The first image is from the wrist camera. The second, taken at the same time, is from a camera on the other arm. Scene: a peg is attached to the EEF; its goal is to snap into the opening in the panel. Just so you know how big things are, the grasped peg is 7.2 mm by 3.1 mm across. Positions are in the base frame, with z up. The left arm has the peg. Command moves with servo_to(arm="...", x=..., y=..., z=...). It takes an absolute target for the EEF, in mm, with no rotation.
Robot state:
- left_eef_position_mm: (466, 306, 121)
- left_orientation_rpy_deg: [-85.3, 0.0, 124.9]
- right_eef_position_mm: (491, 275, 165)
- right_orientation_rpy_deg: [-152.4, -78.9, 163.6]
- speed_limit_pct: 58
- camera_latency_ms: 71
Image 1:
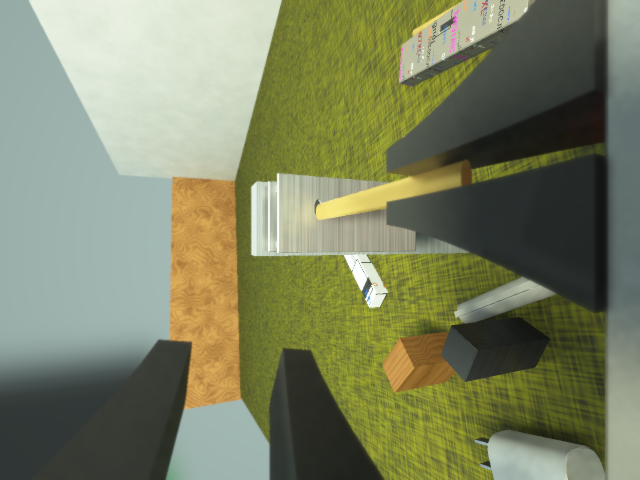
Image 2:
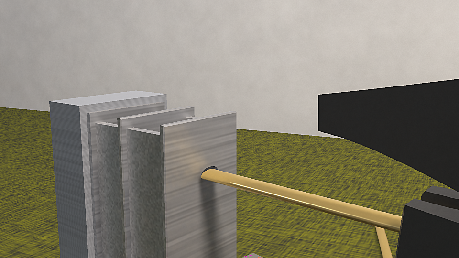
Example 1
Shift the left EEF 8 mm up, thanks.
servo_to(arm="left", x=466, y=306, z=129)
